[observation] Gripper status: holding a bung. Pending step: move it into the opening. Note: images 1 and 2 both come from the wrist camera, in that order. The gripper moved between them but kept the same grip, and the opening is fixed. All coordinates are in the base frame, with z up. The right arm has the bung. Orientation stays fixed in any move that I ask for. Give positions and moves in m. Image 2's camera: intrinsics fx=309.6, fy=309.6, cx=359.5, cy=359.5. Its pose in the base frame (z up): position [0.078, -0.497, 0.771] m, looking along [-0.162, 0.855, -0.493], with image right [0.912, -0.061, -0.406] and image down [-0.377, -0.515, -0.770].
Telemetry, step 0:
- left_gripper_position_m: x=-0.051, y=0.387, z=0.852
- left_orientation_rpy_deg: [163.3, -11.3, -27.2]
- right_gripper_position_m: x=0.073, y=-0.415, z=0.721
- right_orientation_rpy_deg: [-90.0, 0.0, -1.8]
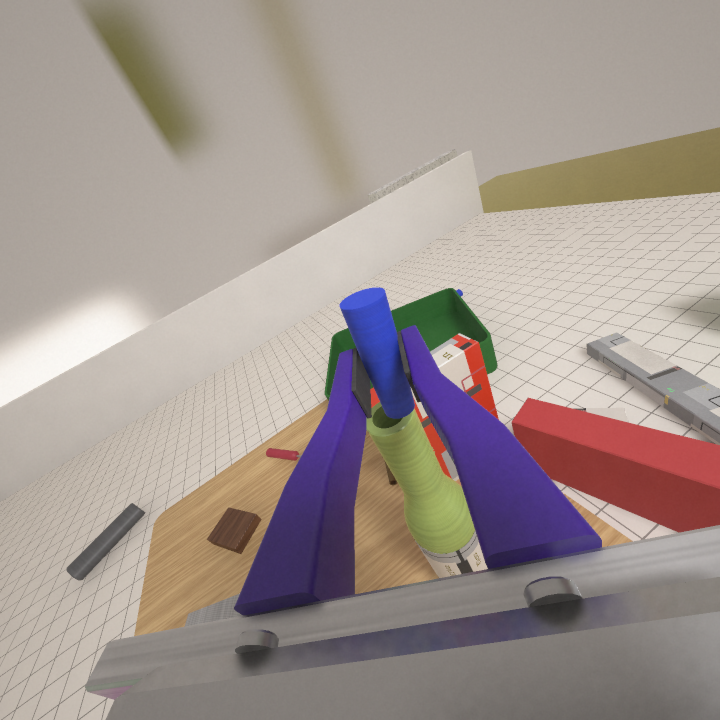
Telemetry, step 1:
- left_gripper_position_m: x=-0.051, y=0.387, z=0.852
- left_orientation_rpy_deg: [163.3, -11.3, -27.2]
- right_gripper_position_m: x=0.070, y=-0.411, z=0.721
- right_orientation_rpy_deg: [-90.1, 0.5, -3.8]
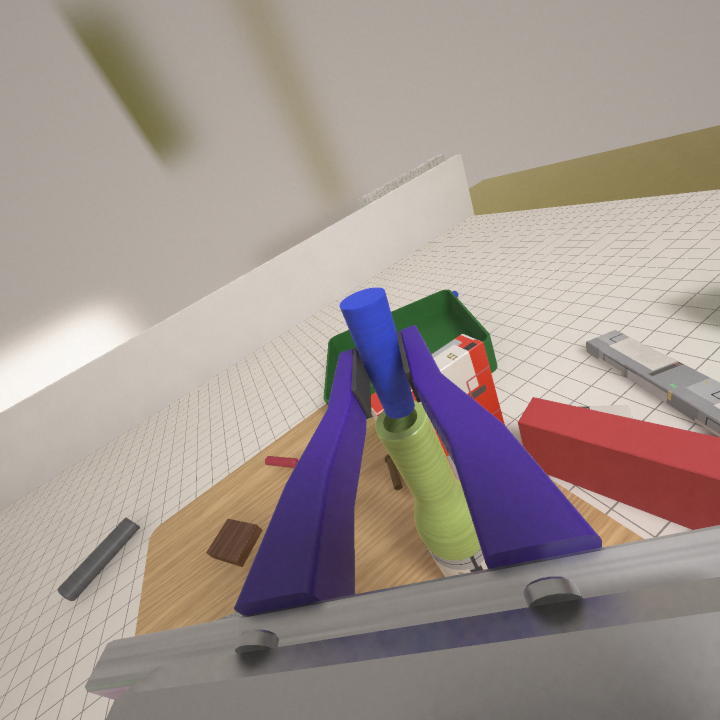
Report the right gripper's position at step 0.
x=0.073, y=-0.415, z=0.721

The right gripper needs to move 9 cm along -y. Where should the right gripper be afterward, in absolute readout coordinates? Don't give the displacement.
x=0.070, y=-0.501, z=0.721

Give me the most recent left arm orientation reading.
[163.3, -11.3, -27.2]
